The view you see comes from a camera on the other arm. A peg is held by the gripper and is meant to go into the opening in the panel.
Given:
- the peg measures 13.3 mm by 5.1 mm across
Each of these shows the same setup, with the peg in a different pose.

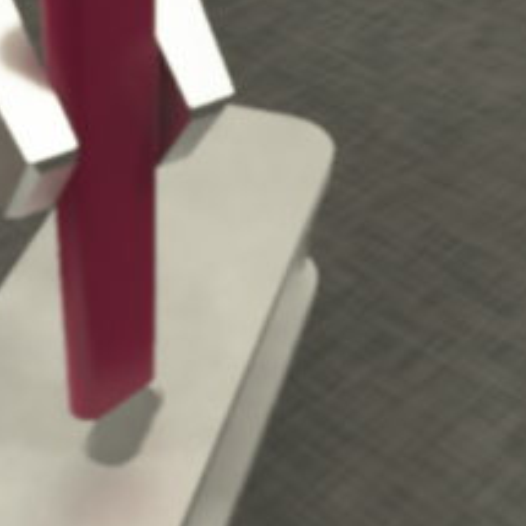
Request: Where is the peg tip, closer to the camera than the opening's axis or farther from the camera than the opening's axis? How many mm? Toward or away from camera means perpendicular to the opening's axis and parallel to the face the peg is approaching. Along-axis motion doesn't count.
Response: 1.3 mm closer

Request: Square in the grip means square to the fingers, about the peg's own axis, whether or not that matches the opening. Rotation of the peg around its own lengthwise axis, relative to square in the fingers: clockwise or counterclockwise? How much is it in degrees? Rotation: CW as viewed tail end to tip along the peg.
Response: 13 degrees counterclockwise

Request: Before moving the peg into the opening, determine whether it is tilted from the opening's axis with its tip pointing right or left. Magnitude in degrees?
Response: 0 degrees

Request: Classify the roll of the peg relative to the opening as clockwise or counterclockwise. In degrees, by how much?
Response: 26 degrees clockwise
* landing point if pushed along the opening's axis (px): [113, 426]
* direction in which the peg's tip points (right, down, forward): [0.04, 0.76, 0.65]

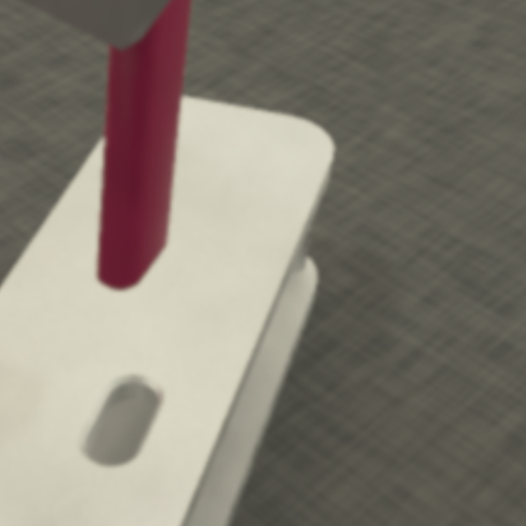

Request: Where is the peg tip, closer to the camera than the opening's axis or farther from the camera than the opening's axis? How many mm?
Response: 1.9 mm closer

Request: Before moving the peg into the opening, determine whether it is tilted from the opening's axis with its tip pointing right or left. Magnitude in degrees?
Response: 4 degrees left

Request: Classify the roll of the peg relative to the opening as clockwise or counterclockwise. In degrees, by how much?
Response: 2 degrees clockwise
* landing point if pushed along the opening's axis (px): [134, 430]
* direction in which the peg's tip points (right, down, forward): [-0.04, 0.84, 0.55]

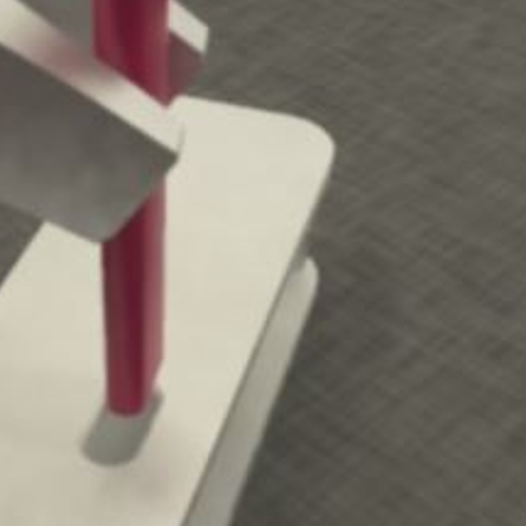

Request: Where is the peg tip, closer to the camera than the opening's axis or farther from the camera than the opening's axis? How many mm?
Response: 0.7 mm closer

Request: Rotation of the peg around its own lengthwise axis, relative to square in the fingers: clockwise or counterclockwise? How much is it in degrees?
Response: 6 degrees clockwise

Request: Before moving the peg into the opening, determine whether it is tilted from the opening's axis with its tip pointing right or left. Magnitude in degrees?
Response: 0 degrees

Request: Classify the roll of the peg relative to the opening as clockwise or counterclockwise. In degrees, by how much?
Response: 4 degrees counterclockwise
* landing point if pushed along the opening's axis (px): [135, 423]
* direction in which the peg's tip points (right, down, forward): [0.04, 0.76, 0.65]

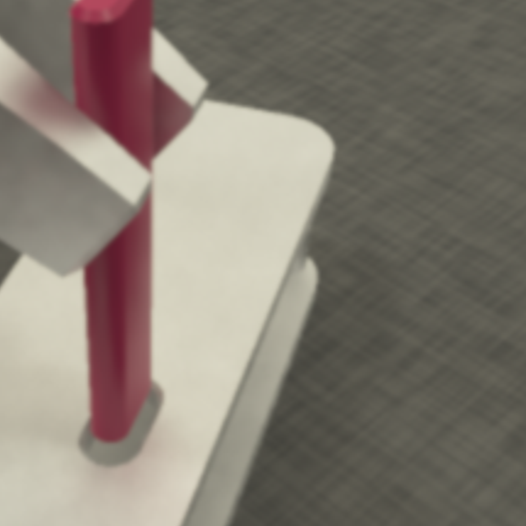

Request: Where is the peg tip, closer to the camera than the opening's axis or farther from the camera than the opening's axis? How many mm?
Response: 0.6 mm farther

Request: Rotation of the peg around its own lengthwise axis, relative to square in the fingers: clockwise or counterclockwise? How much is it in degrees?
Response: 0 degrees

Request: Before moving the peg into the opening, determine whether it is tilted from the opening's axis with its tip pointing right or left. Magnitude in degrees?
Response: 0 degrees

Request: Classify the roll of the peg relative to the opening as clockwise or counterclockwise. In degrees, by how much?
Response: 0 degrees
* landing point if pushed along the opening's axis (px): [122, 415]
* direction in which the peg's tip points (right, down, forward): [0.04, 0.76, 0.65]

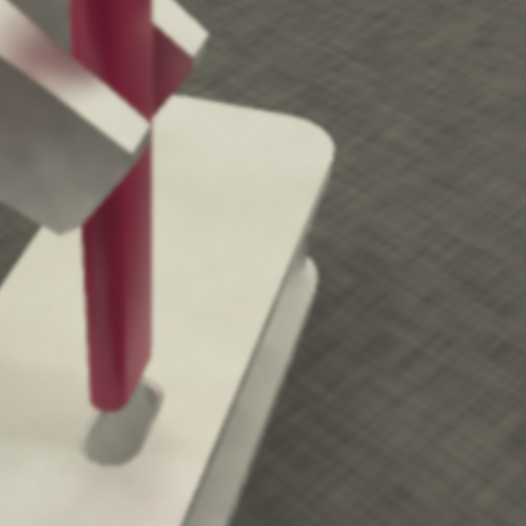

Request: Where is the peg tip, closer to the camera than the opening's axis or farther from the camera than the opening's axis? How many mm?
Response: 0.0 mm

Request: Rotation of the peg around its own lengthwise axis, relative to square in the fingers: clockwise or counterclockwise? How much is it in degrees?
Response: 0 degrees

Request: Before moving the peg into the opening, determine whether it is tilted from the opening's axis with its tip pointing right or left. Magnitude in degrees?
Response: 0 degrees

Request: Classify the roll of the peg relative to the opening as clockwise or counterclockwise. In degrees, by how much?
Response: 0 degrees
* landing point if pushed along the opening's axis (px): [122, 419]
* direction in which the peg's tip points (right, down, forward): [0.04, 0.76, 0.65]

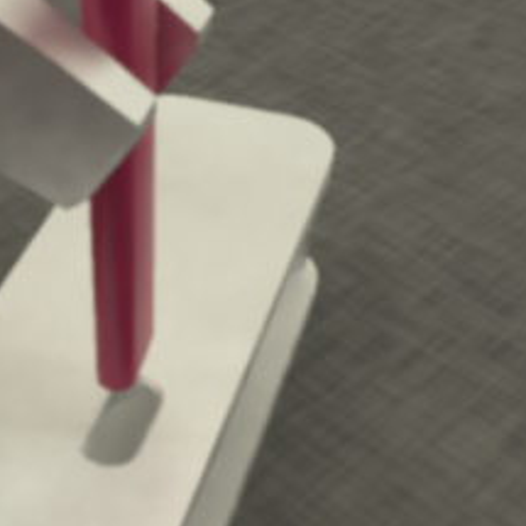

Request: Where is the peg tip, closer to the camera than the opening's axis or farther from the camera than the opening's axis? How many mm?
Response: 1.8 mm farther

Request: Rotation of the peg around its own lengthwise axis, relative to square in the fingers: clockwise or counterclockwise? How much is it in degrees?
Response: 5 degrees counterclockwise

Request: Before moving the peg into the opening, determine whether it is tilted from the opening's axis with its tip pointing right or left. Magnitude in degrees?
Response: 0 degrees

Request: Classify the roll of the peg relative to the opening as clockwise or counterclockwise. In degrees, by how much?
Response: 5 degrees counterclockwise
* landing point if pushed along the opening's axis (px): [126, 408]
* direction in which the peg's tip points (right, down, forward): [0.04, 0.76, 0.65]

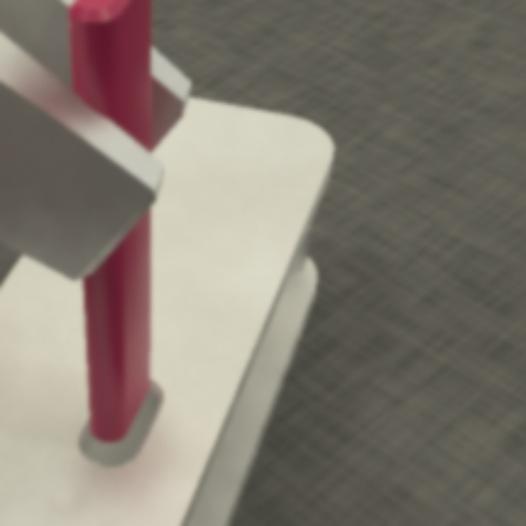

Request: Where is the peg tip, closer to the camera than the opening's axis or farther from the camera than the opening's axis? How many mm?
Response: 0.4 mm farther

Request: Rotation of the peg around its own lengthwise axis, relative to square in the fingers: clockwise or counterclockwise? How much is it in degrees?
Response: 10 degrees clockwise

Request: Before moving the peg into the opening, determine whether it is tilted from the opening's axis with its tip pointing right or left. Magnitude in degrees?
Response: 0 degrees

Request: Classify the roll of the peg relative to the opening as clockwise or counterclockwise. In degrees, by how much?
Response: 0 degrees
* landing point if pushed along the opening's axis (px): [121, 416]
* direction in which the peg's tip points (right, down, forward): [0.04, 0.76, 0.65]

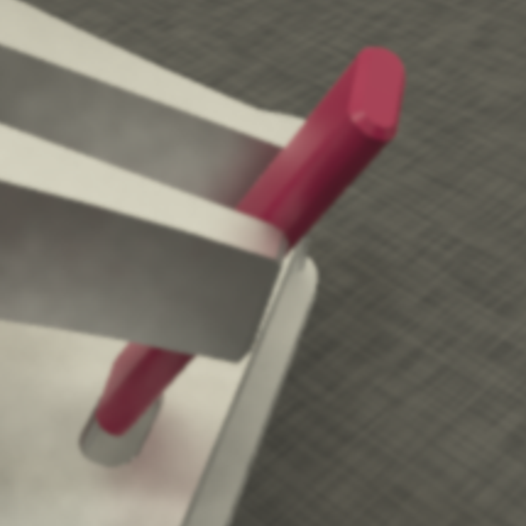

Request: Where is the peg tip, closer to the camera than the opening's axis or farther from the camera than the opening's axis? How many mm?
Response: 2.7 mm farther

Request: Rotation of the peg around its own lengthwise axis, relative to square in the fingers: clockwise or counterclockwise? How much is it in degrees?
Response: 3 degrees counterclockwise

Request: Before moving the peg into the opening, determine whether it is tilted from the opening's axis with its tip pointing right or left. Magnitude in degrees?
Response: 24 degrees left

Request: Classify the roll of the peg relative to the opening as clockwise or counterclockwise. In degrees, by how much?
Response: 7 degrees counterclockwise
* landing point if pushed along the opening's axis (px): [119, 403]
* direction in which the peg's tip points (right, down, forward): [-0.37, 0.56, 0.74]
